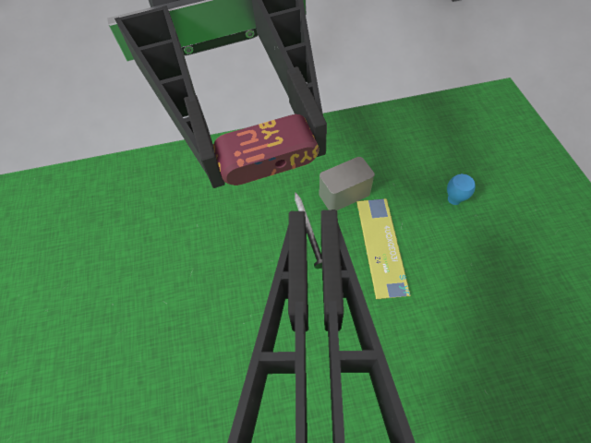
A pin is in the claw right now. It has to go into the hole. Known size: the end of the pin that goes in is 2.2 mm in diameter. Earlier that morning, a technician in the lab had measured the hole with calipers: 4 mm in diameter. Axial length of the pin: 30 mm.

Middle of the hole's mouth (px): [280, 163]
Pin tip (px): [295, 192]
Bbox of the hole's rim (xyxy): [275, 160, 285, 167]
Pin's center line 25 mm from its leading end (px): [317, 253]
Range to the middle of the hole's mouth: 14.9 cm
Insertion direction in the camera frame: [-0.32, -0.82, 0.47]
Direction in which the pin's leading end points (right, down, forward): [-0.29, -0.83, 0.48]
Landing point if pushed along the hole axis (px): [283, 163]
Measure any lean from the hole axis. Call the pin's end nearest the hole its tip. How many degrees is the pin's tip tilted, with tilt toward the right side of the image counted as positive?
2°
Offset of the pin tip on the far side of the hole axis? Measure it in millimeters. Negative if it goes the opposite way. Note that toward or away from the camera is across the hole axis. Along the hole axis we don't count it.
0.8
